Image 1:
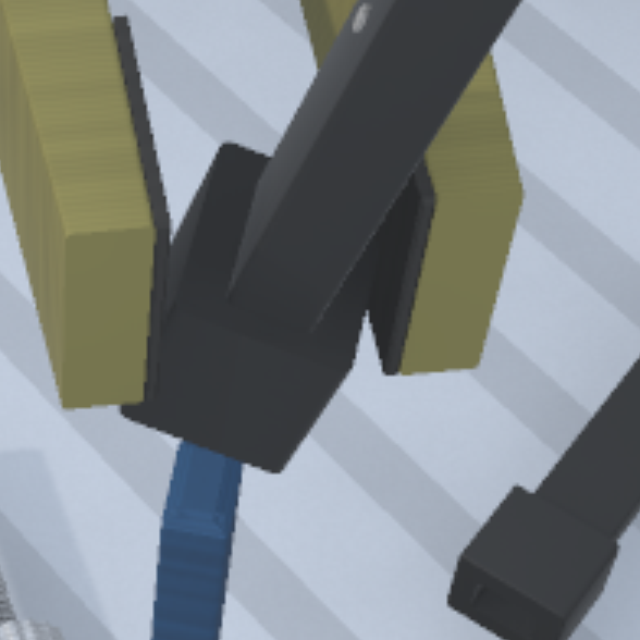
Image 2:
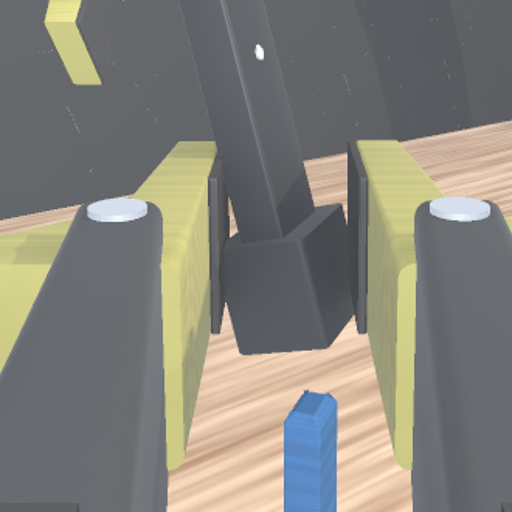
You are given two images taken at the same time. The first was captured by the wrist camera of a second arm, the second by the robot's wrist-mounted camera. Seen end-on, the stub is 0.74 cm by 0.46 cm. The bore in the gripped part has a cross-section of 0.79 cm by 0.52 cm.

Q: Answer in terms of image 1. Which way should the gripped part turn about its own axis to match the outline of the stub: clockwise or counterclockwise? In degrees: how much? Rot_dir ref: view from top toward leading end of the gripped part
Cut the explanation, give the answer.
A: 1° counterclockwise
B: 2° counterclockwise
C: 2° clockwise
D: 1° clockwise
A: B

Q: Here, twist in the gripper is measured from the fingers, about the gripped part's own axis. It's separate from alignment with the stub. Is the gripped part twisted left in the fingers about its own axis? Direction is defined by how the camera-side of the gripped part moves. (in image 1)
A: yes

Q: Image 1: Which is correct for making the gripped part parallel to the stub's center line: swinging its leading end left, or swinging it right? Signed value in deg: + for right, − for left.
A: 15

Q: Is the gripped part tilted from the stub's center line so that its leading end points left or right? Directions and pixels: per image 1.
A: left

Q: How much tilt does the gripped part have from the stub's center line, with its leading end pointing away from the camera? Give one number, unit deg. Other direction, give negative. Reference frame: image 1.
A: 1

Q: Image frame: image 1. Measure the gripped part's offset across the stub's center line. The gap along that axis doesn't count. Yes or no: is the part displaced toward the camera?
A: No

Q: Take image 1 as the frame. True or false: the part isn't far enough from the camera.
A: False
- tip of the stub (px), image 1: [204, 479]
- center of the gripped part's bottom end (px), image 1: [220, 363]
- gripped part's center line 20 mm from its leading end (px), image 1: [329, 177]
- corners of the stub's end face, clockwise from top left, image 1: [186, 437], [238, 447], [223, 522], [169, 513]
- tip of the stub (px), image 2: [311, 402]
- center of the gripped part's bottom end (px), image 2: [305, 327]
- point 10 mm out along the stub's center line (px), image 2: [310, 325]
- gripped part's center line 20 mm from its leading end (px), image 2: [263, 162]
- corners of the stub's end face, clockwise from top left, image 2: [304, 387], [333, 392], [317, 418], [287, 413]
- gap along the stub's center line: 11 mm
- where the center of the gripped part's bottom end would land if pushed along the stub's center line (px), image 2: [305, 411]
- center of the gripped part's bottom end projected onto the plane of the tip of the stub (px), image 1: [210, 456]

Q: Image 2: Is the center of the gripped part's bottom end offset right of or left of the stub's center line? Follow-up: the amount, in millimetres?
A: 1 mm left

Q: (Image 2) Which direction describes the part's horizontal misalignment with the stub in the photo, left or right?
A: Left
